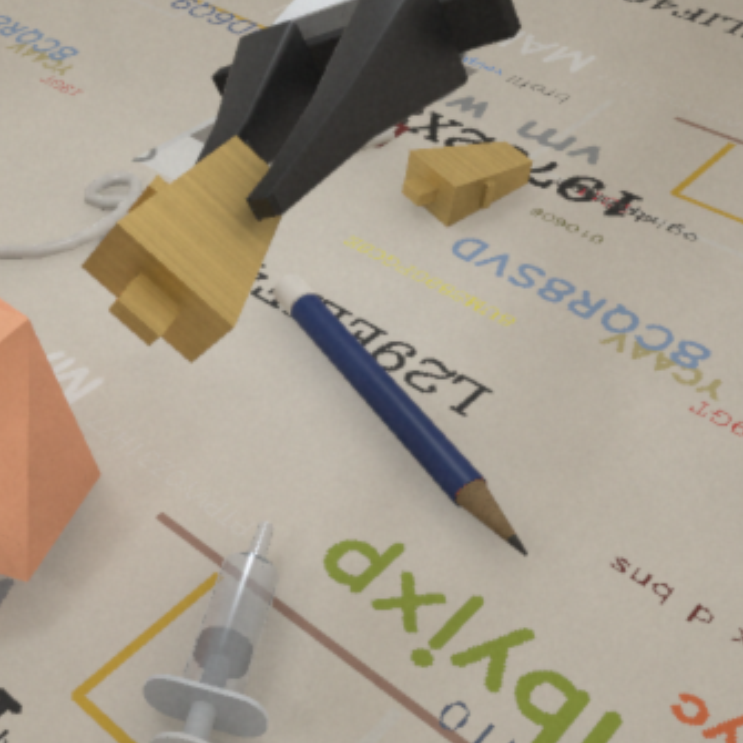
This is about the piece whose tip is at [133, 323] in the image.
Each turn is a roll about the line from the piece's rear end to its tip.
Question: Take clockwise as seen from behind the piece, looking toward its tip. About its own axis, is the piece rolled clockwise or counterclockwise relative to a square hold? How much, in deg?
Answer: clockwise, 26°
